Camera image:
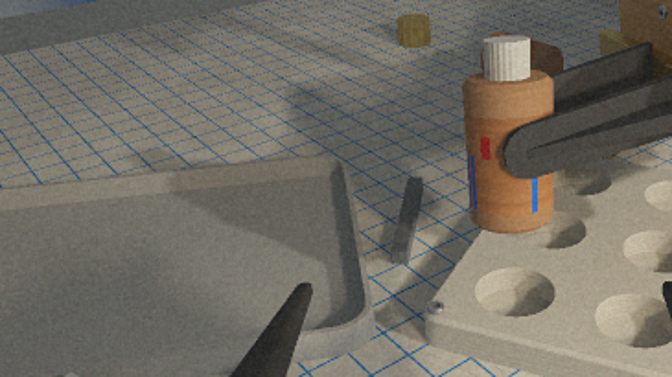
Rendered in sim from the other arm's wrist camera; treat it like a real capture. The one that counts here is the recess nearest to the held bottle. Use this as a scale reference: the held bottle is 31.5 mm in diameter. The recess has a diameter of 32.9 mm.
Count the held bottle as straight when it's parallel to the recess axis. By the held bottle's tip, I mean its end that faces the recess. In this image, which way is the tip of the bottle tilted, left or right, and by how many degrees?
Right, 3.3 degrees

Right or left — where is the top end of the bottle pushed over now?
It is pushed over to the left.

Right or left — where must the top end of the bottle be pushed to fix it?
It must be pushed to the right.

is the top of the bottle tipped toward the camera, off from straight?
no

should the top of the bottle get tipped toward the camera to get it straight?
yes

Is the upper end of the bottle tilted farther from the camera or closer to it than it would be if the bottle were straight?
farther

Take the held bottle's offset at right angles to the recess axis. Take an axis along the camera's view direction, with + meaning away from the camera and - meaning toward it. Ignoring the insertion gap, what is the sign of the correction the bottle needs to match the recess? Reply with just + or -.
-

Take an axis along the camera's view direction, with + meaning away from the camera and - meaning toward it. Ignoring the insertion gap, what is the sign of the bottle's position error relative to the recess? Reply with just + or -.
+

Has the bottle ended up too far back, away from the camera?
Yes

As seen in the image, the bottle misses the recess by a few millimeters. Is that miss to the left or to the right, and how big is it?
To the left, 2.2 mm
